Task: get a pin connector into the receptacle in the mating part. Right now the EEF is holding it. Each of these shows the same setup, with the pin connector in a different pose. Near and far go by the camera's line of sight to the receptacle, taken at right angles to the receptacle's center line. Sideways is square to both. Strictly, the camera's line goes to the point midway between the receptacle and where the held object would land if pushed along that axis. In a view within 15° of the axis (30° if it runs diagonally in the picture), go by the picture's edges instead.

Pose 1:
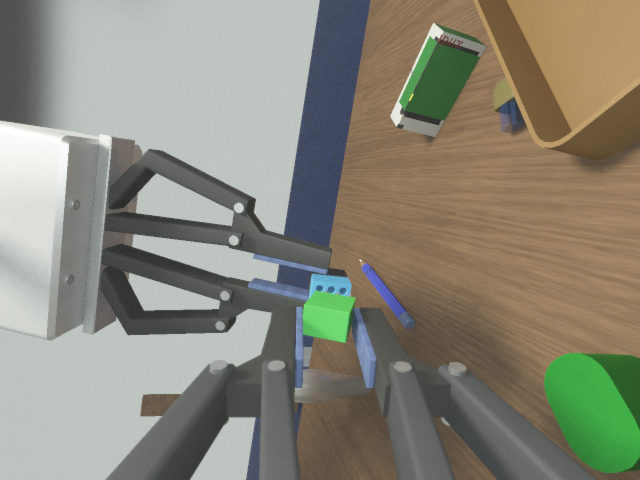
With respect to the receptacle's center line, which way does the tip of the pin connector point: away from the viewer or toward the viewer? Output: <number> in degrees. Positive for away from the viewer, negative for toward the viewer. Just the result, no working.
7
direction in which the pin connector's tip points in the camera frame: [0.20, -0.15, 0.97]
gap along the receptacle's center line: 3.8 mm

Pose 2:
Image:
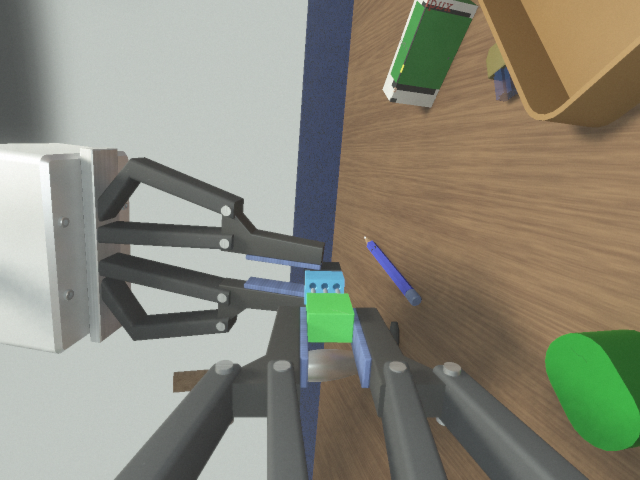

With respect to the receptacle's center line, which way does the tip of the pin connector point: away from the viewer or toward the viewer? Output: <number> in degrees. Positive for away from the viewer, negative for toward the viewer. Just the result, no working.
0
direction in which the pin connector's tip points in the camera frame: [-0.05, -0.26, 0.96]
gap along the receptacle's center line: 4.0 mm

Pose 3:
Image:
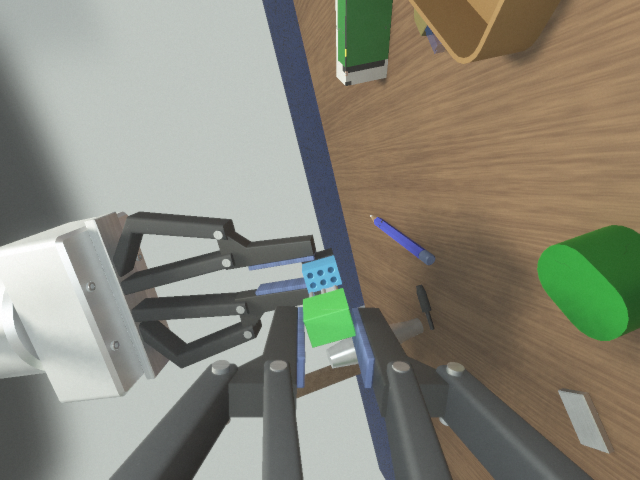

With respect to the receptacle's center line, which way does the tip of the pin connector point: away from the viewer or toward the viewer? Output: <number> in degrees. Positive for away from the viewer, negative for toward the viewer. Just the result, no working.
0
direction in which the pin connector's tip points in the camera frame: [-0.05, -0.26, 0.96]
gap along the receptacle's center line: 22.4 mm

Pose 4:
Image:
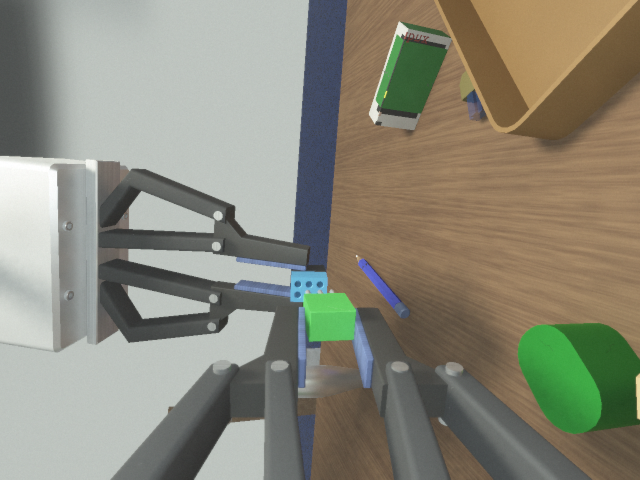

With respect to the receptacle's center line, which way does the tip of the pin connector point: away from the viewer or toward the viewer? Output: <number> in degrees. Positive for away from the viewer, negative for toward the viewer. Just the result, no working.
-3
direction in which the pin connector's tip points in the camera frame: [-0.16, -0.21, 0.96]
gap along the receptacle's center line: 15.4 mm

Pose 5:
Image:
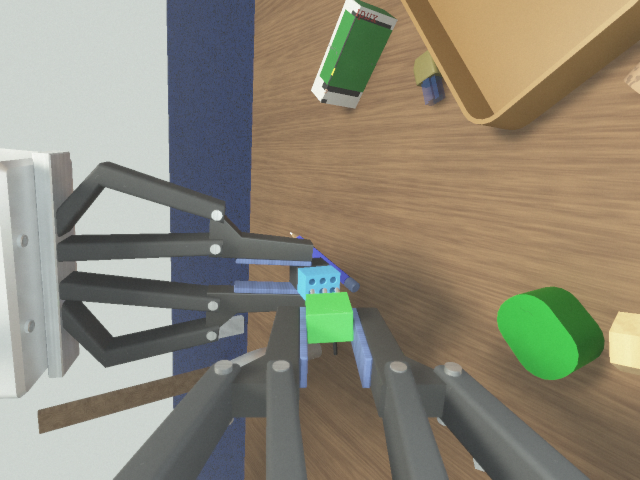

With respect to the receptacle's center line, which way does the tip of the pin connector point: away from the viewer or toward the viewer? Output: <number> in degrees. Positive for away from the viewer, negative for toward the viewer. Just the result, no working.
13
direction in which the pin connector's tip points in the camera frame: [-0.05, -0.26, 0.96]
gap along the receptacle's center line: 12.1 mm

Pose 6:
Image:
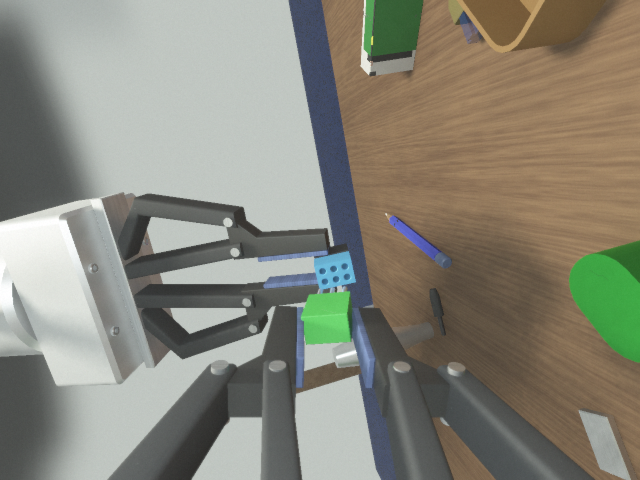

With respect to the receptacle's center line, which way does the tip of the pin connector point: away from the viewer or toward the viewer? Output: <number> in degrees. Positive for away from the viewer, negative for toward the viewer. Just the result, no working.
-1
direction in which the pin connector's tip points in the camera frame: [0.13, -0.29, 0.95]
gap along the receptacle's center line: 12.6 mm

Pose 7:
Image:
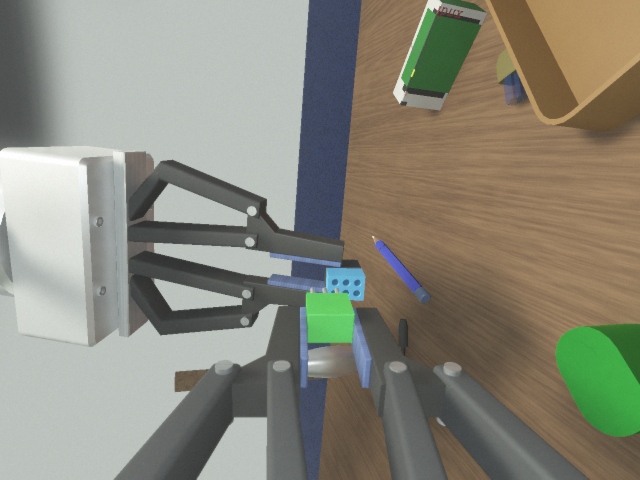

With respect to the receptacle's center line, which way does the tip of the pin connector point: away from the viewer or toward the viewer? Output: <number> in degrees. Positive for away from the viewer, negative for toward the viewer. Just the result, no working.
-1
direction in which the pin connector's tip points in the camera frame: [-0.07, -0.28, 0.96]
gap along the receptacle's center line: 12.1 mm

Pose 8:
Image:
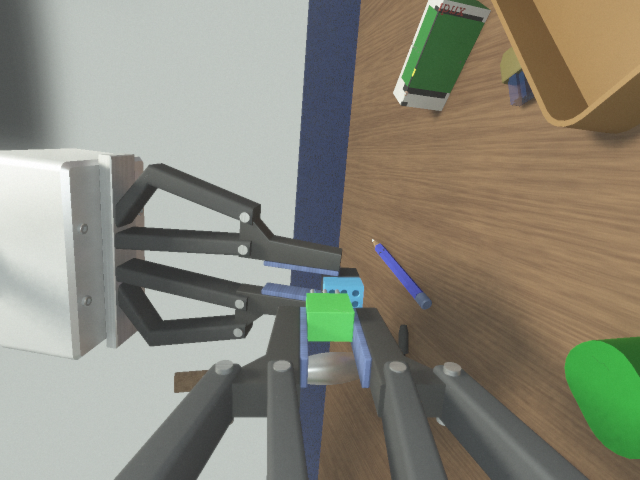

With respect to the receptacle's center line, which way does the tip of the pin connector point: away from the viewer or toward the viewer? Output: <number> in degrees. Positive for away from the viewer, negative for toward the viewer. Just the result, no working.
2
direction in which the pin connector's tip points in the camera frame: [-0.06, -0.23, 0.97]
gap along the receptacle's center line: 2.6 mm
